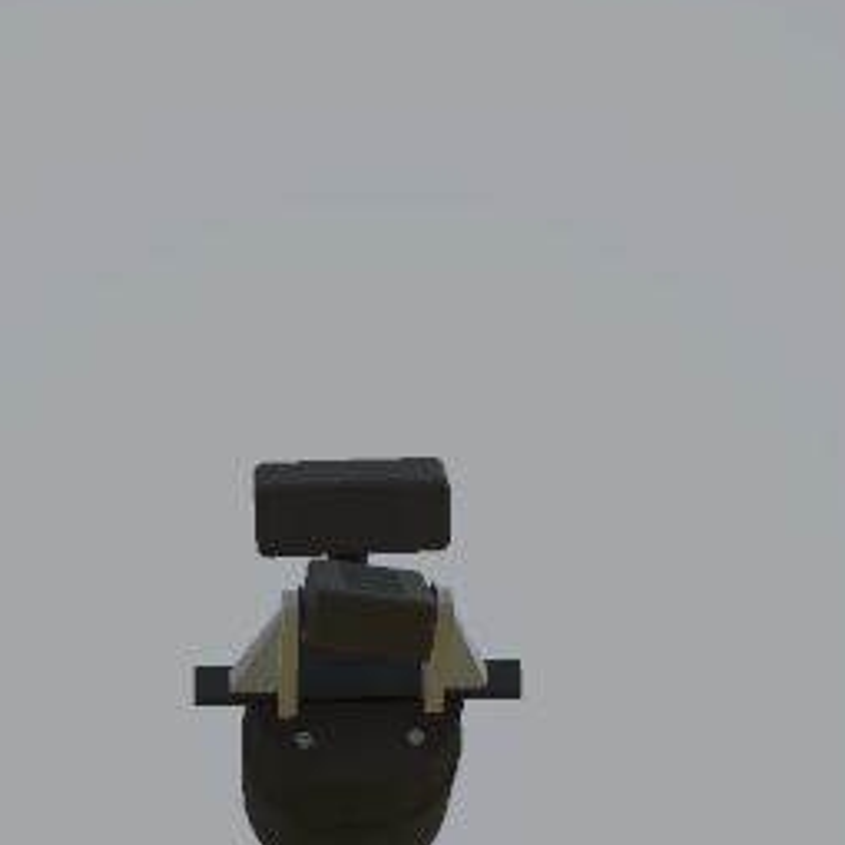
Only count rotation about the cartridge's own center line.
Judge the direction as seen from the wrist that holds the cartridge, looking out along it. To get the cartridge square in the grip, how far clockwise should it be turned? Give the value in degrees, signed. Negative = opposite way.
+9
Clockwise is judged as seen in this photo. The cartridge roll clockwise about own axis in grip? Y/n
Yes
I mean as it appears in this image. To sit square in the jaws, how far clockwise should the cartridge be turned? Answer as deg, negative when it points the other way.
-9
